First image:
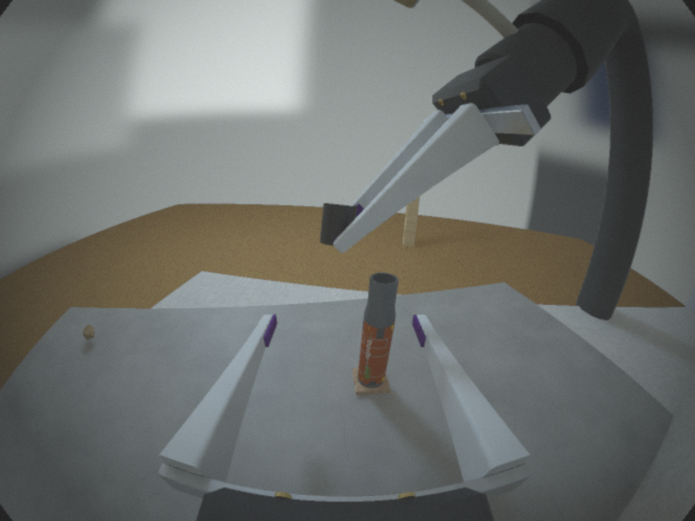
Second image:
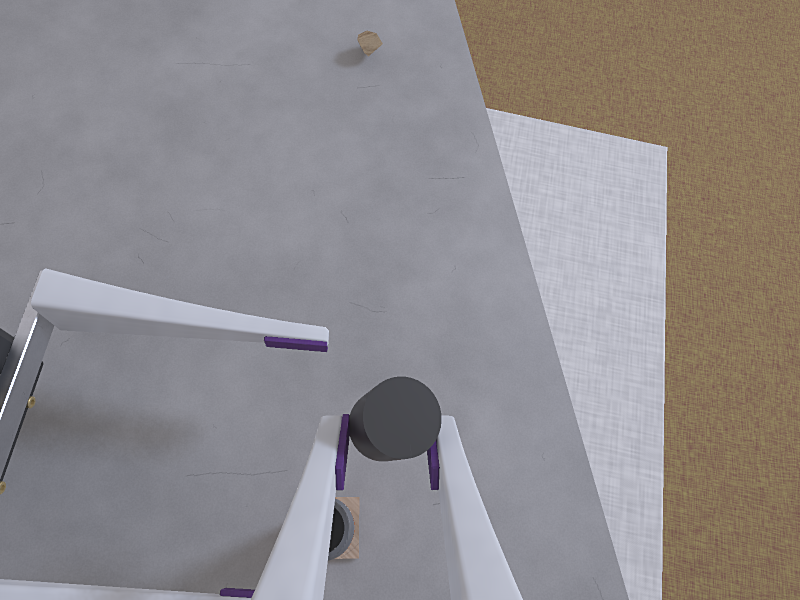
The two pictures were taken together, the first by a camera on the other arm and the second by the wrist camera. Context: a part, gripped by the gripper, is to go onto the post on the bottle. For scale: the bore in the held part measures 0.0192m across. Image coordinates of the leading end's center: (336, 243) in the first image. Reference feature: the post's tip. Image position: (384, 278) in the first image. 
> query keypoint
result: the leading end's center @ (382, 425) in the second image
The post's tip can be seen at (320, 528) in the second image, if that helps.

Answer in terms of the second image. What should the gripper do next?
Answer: Tilt the part's tail end 9° left and 4° up in the image, pivoting on its leading end. Move the part 18.9 mm left and 30.4 mm down in the image. Then slide it straight on.

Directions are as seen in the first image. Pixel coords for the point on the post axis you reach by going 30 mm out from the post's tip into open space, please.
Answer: (389, 232)

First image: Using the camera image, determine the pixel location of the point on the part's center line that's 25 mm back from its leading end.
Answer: (340, 206)

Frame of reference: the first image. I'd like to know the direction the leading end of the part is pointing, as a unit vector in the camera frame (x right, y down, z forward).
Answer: [-0.11, 0.97, 0.21]

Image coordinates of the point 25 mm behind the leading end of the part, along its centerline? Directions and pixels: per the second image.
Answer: (401, 417)

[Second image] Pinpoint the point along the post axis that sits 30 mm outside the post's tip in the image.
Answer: (314, 529)

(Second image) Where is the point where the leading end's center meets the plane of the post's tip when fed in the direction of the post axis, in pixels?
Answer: (380, 433)

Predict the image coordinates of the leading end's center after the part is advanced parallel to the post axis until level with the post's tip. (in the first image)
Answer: (335, 265)
